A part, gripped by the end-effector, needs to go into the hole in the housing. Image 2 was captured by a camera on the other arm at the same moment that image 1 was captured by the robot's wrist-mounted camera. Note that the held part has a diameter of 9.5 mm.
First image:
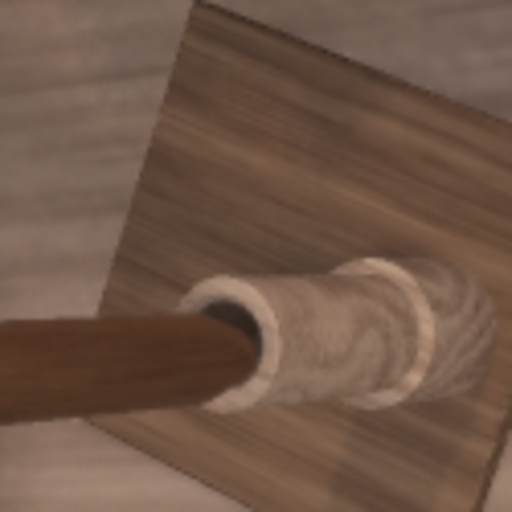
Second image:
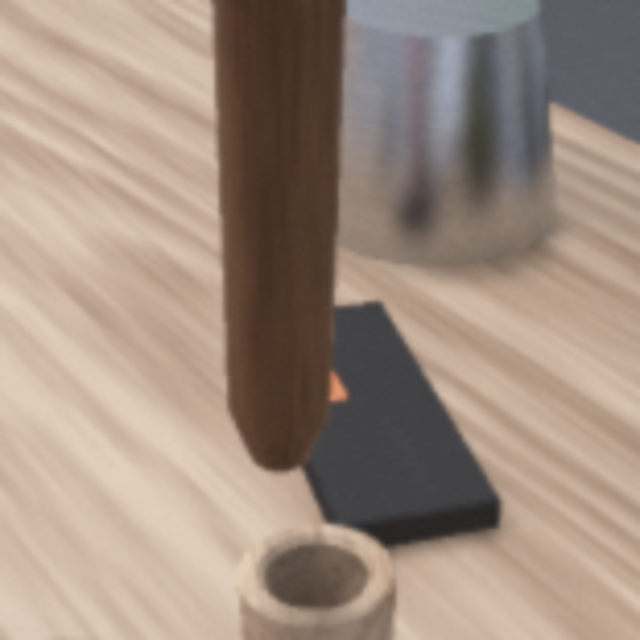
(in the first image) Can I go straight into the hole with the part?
No. Tilt the part's rear end 6° toward the viewer, pivoting on its leading end. Shift the part 0.001 m toward the top of the picture and 0.008 m away from the viewer. Then guide it straight in.

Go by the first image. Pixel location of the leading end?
x=234, y=356

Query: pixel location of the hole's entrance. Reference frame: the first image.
x=220, y=345

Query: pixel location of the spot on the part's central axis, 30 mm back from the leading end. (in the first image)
x=3, y=373

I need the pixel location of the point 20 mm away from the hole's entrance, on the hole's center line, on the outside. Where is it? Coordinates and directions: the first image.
x=98, y=354

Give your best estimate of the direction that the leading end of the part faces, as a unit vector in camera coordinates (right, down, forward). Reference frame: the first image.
[0.48, 0.00, 0.88]

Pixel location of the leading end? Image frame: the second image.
x=279, y=453

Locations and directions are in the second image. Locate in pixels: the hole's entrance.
x=316, y=570

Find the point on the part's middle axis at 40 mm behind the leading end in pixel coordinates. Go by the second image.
x=279, y=9

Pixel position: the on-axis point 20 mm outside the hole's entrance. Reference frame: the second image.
x=309, y=386

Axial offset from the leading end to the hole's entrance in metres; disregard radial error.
0.008 m

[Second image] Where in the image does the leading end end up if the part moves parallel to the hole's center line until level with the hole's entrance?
x=283, y=524

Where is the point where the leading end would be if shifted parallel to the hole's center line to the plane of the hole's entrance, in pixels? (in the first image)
x=280, y=351
